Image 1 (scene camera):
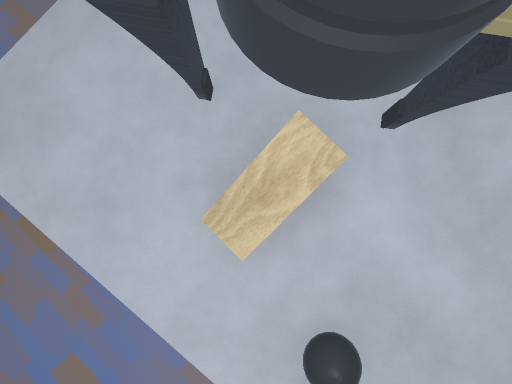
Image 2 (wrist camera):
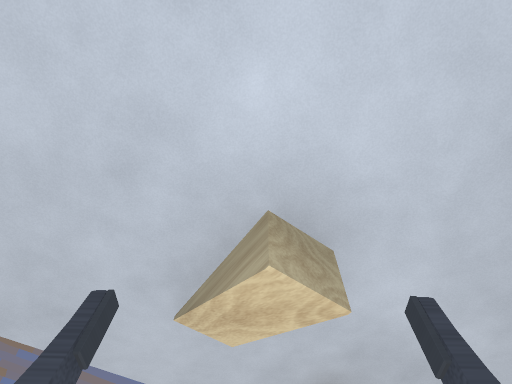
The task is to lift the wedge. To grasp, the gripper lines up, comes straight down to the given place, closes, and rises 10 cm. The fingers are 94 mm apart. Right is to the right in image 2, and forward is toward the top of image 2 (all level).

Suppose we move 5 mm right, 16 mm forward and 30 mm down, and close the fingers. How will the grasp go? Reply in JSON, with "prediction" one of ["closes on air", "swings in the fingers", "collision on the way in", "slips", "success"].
{"prediction": "closes on air"}

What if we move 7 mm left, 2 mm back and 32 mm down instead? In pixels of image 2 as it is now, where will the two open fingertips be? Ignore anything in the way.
[132, 240] and [356, 244]

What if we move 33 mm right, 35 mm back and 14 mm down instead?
[227, 330] and [452, 335]

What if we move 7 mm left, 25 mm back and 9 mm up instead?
[103, 369] and [378, 376]

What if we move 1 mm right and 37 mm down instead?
[156, 229] and [375, 233]
